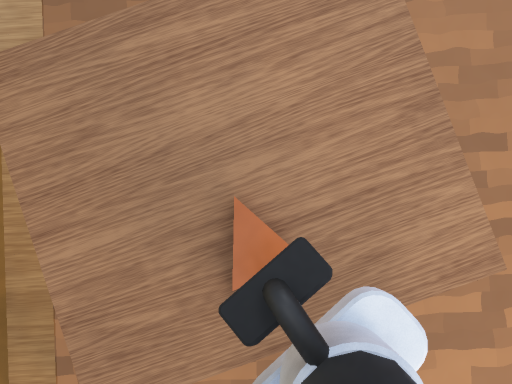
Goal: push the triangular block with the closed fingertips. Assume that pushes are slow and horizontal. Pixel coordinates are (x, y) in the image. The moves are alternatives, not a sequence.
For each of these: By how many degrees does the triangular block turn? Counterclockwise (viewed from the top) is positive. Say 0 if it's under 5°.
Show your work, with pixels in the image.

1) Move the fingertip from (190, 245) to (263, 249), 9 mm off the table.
Center of mass: (257, 248)
The line of the push goes through the center of mass.
That leaves almost no lever to turn it.
Answer: 0

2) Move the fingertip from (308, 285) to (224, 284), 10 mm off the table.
Center of mass: (257, 248)
Looking along the push, its line passes 30 mm left of the center of mass.
Pushing on the left turns it clockwise.
Answer: -20
